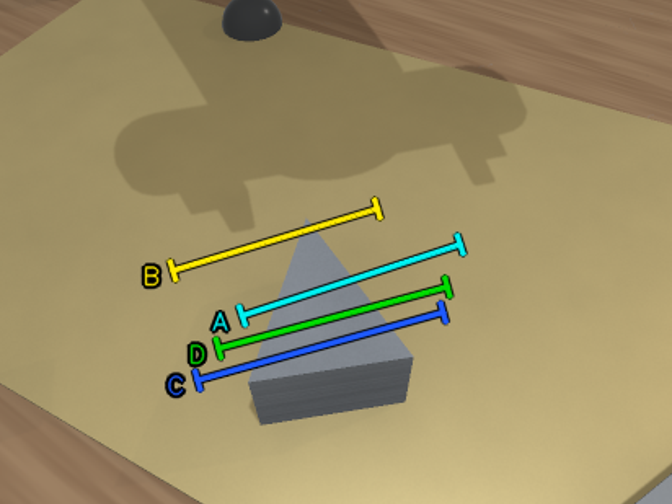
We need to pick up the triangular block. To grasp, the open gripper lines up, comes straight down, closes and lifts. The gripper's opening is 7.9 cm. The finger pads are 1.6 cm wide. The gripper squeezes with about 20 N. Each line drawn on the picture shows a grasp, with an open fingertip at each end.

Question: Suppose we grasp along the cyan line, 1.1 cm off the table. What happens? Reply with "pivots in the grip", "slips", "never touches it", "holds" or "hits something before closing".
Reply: holds
